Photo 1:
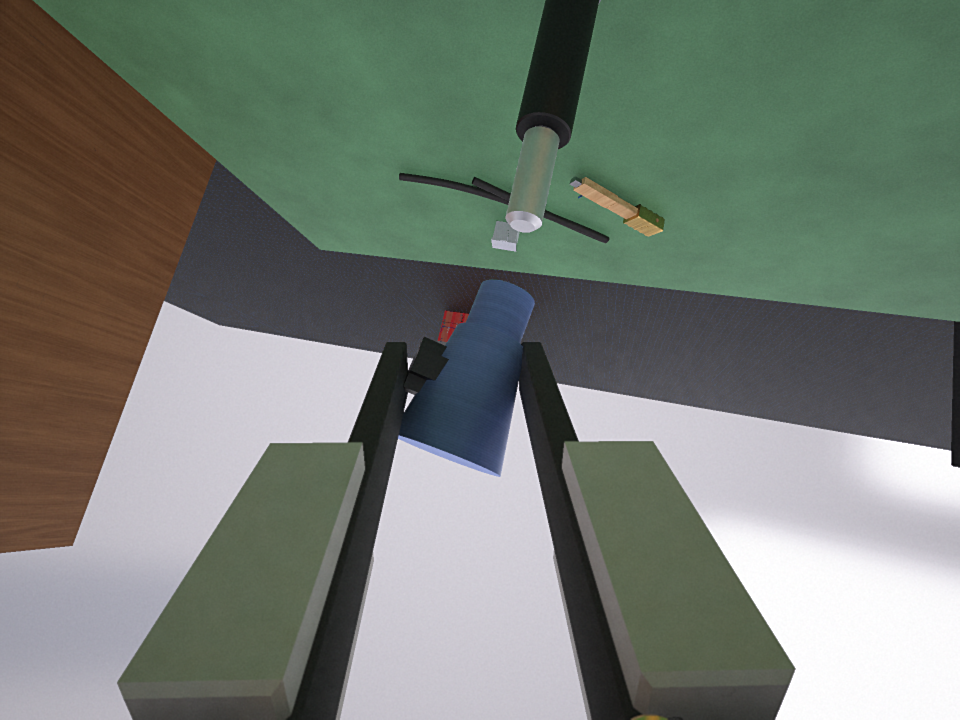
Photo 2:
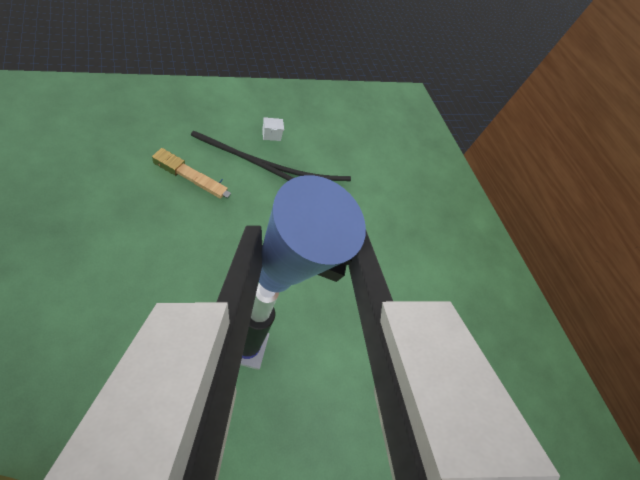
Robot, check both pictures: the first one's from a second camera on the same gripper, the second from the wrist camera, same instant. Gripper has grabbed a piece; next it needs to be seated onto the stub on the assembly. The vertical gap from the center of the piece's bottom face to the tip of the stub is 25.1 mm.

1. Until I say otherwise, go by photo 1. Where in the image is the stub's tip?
(522, 226)
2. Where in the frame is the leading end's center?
(507, 294)
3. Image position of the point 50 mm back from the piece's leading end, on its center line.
(450, 442)
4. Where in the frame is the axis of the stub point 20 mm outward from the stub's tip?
(510, 281)
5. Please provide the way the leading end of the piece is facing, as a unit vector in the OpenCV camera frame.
[0.35, -0.90, 0.25]
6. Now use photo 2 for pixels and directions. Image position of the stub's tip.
(267, 290)
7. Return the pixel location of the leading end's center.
(274, 273)
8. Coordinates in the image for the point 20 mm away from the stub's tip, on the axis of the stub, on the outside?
(273, 273)
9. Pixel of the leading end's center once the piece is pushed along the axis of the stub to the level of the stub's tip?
(267, 294)
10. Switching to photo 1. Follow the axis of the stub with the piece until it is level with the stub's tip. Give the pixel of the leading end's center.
(523, 223)
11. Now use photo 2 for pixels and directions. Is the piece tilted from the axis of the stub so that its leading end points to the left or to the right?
Left
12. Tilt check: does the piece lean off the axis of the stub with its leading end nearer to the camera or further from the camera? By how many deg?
Further, 0.9°
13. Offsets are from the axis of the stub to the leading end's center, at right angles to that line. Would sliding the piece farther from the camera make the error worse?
No
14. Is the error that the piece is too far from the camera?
No
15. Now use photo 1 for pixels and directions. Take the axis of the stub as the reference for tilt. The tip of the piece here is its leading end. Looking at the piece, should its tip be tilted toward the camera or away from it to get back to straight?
toward
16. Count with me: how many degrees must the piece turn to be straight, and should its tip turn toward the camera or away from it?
3.4 degrees, toward the camera.
